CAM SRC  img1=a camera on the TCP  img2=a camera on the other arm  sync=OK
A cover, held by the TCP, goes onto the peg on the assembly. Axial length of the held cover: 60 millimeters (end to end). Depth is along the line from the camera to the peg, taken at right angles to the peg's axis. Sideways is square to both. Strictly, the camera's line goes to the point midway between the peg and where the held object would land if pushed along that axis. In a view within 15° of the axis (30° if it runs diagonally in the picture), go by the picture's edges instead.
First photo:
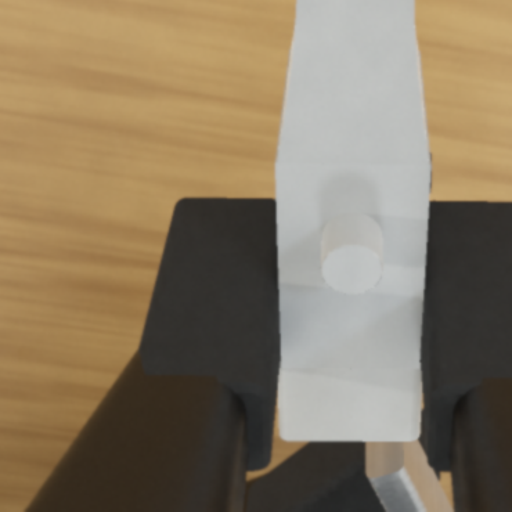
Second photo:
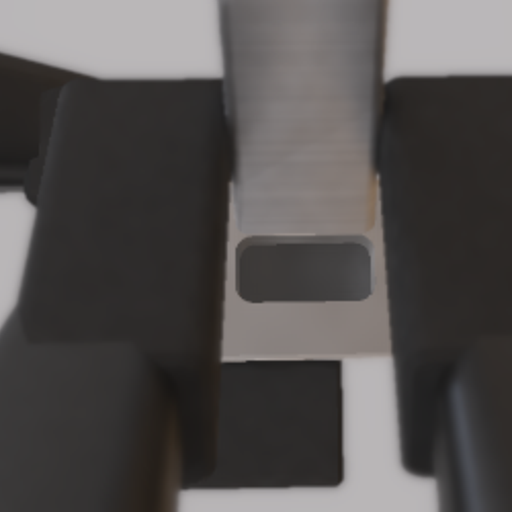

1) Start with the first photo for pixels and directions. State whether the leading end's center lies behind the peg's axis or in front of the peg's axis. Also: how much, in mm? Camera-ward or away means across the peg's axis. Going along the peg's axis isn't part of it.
In front, 0.1 mm

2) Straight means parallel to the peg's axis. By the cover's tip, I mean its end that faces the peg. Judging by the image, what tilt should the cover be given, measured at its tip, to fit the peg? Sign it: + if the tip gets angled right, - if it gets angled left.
21°

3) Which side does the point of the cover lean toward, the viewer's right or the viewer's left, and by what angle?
The viewer's left, 21°

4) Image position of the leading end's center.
(350, 374)

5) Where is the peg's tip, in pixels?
(384, 440)

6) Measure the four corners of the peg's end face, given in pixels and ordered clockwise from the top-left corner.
(366, 412), (401, 402), (404, 469), (366, 480)

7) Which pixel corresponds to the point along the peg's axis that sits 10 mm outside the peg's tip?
(348, 371)

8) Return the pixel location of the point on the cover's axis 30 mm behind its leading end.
(354, 101)

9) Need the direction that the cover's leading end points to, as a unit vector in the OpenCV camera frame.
[-0.03, 0.84, 0.54]

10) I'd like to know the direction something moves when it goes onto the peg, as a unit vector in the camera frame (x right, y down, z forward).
[0.34, 0.78, 0.52]

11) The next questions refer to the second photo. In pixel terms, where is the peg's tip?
(305, 206)

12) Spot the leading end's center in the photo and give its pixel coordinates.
(305, 268)

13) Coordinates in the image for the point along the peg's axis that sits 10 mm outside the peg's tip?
(305, 271)

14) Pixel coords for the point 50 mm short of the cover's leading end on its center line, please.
(306, 298)

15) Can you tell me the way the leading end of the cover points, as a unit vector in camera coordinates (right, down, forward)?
[0.03, -0.20, -0.98]

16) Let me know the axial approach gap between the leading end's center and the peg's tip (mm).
9.6 mm

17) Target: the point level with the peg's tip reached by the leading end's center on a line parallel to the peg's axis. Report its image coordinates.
(304, 206)

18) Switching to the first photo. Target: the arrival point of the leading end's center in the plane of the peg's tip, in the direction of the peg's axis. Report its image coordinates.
(384, 440)
